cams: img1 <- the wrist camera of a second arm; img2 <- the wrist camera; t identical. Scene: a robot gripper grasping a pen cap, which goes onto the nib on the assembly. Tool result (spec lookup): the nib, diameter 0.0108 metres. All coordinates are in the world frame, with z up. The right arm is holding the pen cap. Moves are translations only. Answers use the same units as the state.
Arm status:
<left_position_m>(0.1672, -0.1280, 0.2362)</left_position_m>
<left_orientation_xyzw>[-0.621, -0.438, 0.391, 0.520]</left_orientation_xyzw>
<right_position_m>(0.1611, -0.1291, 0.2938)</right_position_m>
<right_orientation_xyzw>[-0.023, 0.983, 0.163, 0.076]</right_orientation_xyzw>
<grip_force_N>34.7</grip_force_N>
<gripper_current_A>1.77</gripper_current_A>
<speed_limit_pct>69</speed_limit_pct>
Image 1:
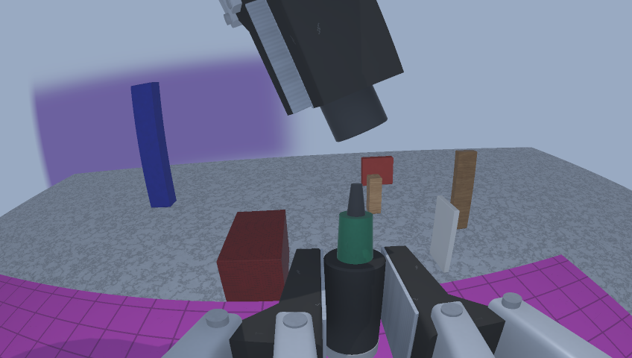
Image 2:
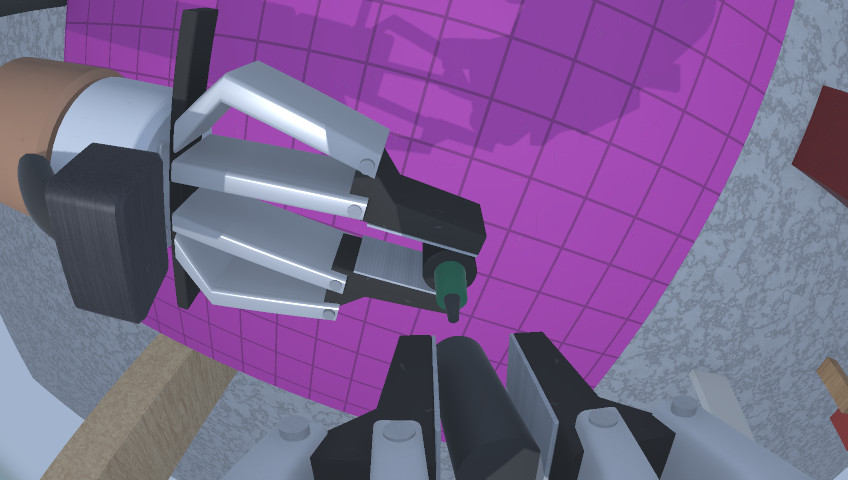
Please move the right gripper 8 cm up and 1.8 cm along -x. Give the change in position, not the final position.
(-0.0180, 0.0000, 0.0800)
